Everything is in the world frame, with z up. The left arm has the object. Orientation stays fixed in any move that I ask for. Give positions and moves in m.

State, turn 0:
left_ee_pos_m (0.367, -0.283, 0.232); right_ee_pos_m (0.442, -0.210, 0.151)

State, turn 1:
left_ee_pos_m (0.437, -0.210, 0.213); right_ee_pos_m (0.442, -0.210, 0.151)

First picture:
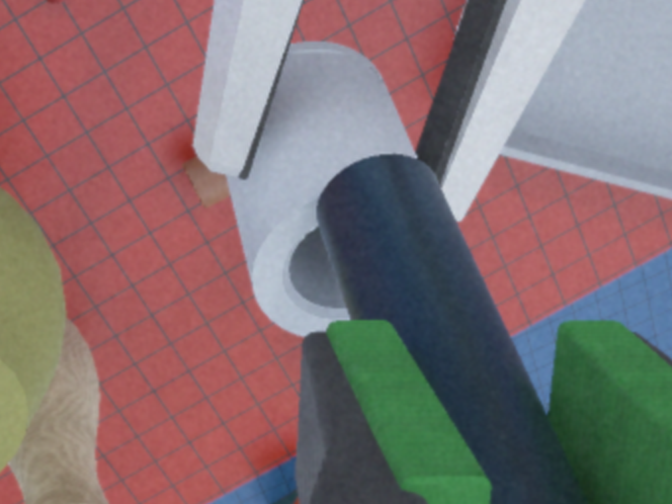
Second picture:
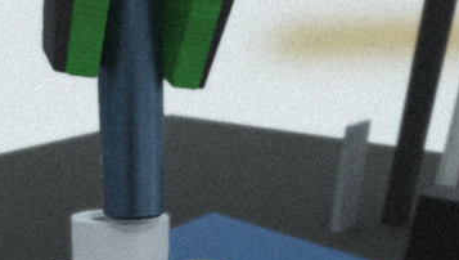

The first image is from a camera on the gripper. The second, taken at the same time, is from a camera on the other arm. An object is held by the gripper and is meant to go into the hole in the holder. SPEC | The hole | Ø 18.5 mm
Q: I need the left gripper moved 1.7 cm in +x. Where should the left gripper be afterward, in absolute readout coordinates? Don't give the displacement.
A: (0.454, -0.210, 0.213)
